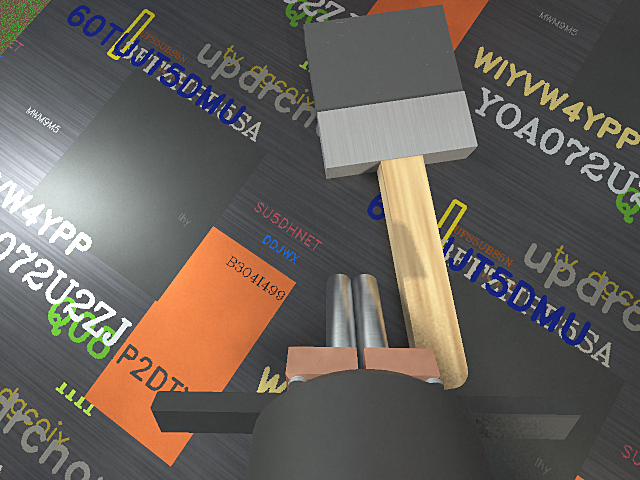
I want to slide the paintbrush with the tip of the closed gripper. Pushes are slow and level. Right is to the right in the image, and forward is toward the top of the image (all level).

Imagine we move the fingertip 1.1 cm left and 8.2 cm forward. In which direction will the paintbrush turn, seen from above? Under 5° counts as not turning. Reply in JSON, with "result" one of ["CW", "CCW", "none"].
{"result": "CW"}

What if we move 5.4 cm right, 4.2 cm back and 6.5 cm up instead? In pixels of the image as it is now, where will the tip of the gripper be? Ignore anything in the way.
(635, 477)

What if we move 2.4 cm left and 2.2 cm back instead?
(292, 342)
